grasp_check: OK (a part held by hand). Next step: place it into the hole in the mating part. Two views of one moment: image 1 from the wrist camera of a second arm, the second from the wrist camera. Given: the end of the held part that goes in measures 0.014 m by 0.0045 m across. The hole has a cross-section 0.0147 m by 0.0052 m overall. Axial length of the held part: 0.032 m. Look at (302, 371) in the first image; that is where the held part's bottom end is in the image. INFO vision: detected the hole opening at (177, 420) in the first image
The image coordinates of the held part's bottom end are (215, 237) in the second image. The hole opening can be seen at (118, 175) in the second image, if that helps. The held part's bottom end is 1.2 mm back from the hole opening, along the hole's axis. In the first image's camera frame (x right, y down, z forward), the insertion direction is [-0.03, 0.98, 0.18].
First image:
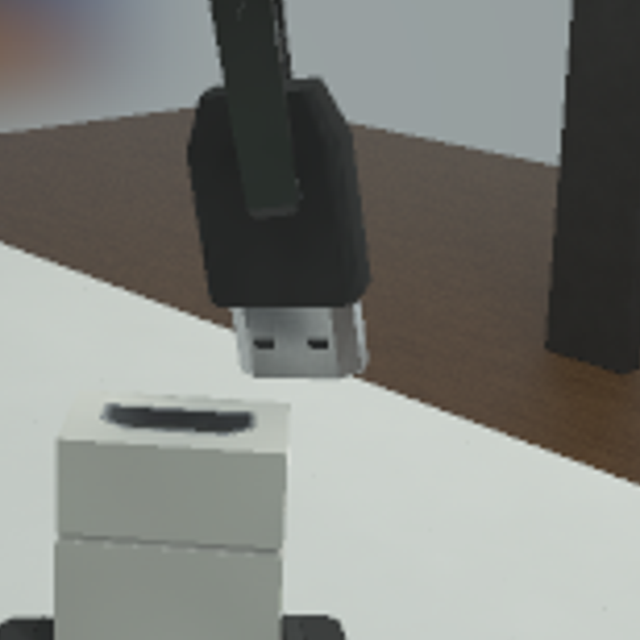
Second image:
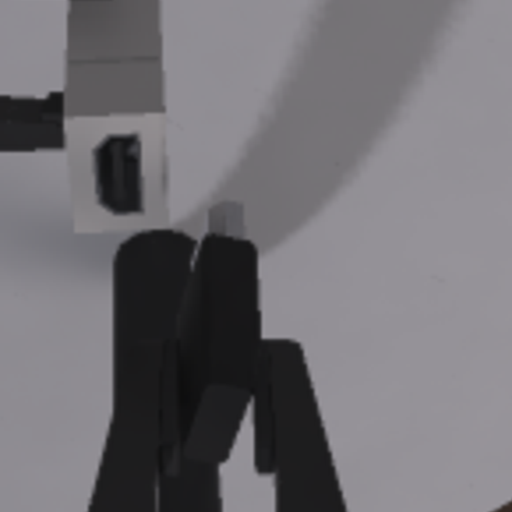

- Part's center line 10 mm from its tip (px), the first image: (289, 286)
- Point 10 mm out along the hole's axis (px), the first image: (180, 327)
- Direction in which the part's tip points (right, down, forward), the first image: [0.15, 0.96, 0.22]
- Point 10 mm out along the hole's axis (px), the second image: (118, 234)
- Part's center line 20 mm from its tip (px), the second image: (216, 344)
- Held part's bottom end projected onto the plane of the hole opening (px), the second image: (214, 230)
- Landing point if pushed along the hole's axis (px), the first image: (301, 381)

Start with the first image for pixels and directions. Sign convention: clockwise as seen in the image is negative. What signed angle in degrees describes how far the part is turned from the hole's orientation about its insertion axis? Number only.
-15.1

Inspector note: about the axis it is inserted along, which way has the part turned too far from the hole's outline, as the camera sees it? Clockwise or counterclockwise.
clockwise

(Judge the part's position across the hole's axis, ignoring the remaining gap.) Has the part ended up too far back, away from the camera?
Yes

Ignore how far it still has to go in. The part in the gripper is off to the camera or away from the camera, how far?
Away from the camera, 12.5 mm.

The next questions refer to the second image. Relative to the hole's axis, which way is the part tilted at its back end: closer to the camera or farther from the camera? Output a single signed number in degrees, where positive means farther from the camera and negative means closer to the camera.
-10.1

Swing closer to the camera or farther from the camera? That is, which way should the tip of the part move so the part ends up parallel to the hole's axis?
Closer
